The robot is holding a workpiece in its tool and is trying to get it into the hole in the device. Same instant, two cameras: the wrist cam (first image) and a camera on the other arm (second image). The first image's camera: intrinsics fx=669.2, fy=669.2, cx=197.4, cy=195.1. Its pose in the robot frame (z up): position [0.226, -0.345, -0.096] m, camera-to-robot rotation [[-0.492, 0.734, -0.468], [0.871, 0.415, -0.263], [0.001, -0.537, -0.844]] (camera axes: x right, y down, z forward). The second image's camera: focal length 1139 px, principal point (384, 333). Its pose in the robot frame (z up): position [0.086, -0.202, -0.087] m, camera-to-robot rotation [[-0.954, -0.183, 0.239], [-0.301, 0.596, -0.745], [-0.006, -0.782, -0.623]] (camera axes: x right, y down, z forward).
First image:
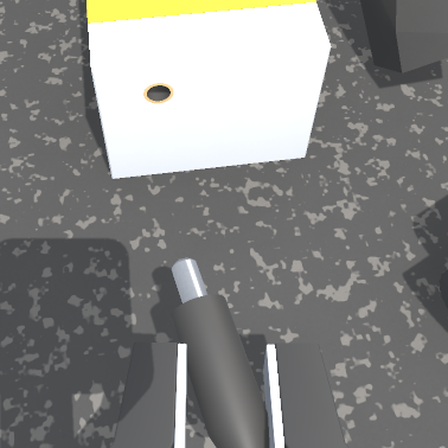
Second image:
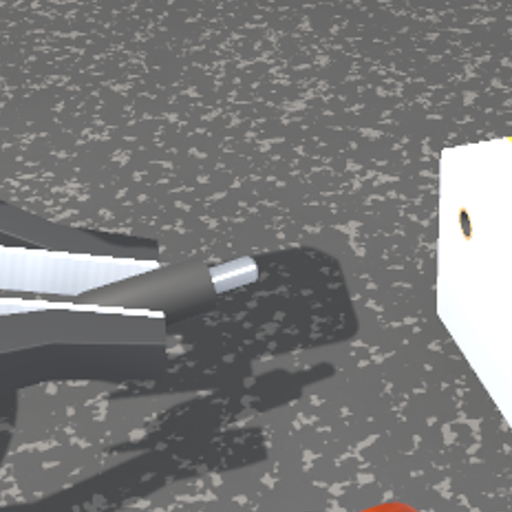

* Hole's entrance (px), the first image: (158, 93)
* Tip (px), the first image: (182, 262)
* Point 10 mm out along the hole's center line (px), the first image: (162, 124)
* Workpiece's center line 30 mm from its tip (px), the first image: (228, 397)
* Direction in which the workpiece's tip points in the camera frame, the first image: [-0.31, -0.81, 0.50]
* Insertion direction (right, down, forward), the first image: [-0.13, -0.84, 0.53]
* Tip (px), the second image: (254, 267)
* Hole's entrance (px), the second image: (465, 223)
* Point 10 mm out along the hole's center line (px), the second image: (423, 232)
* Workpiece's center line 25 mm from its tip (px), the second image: (141, 304)
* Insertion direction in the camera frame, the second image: [0.94, -0.21, 0.26]
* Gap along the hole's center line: 48.0 mm
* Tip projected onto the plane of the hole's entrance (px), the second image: (465, 224)
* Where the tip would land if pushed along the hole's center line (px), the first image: (159, 93)
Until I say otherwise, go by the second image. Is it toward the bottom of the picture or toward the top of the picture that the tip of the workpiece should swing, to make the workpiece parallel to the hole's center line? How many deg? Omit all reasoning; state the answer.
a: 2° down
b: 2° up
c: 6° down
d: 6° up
c
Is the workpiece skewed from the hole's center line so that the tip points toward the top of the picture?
Yes
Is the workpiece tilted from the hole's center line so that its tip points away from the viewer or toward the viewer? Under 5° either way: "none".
Away
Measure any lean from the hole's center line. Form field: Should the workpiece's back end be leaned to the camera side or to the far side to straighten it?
The back end should be leaned 8° to the far side.
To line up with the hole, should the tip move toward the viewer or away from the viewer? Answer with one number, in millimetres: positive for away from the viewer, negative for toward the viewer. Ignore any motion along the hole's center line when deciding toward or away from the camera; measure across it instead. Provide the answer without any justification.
0.2
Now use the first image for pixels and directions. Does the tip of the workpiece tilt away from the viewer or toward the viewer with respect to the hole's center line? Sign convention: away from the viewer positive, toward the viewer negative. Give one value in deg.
-1
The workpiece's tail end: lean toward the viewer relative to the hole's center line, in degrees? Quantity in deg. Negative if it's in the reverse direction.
-1
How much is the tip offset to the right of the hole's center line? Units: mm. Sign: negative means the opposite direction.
0.2
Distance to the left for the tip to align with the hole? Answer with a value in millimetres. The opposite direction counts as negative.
0.2
